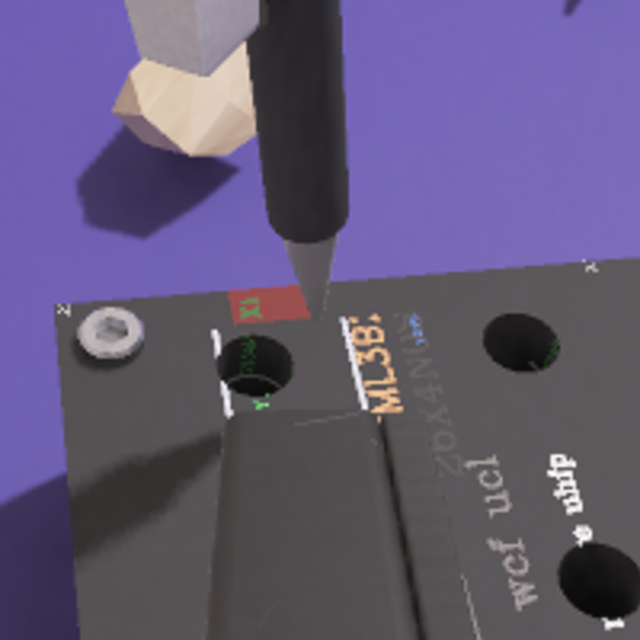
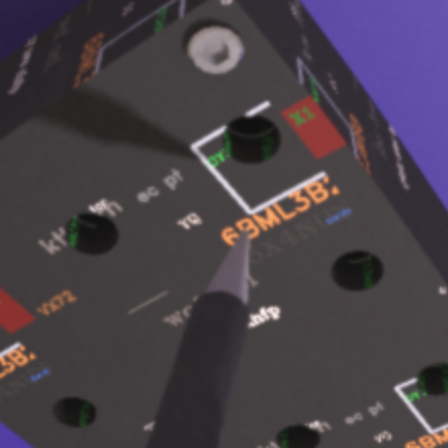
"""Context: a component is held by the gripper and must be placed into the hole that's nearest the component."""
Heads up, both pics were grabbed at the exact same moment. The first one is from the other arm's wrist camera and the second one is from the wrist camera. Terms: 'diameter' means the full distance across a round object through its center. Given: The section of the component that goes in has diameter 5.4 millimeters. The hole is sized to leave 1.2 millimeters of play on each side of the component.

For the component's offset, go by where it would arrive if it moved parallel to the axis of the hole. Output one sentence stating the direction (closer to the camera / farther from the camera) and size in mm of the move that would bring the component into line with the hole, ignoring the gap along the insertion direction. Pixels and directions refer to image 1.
Move it 3 mm farther from the camera.
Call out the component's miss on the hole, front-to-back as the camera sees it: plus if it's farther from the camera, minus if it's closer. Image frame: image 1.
-3 mm
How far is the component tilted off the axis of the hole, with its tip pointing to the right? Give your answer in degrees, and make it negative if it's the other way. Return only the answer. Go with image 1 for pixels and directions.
6.7
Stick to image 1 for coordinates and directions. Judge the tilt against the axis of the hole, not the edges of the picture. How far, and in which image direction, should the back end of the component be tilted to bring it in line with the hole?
6.7° to the right
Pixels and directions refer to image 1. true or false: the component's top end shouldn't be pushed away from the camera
false
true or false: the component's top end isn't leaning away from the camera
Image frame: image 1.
true
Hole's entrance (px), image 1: [255, 365]
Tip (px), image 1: [316, 316]
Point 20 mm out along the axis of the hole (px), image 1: [267, 228]
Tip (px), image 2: [245, 232]
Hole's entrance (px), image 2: [251, 139]
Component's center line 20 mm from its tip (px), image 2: [215, 335]
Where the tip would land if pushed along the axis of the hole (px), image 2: [244, 177]
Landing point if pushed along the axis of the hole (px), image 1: [306, 395]
